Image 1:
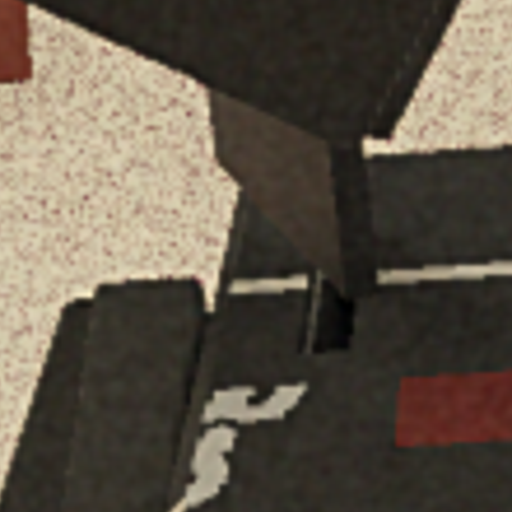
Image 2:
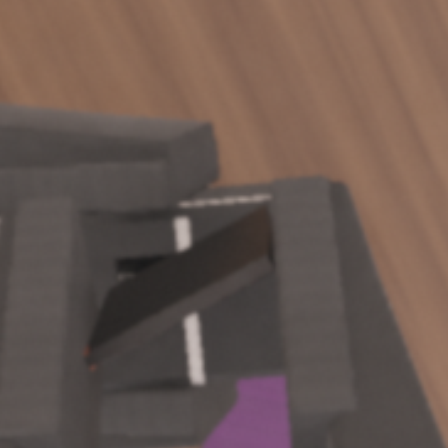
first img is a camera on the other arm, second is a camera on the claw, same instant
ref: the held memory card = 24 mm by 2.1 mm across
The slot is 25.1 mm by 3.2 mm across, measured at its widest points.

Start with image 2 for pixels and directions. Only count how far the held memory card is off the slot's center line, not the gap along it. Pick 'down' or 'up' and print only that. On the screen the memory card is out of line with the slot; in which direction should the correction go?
down
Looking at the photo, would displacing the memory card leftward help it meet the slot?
No
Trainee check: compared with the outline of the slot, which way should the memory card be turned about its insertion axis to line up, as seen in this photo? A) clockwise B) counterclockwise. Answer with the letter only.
A
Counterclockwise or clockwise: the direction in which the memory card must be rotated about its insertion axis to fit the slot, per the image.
clockwise
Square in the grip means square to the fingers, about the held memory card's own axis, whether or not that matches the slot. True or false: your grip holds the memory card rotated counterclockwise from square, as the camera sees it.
True
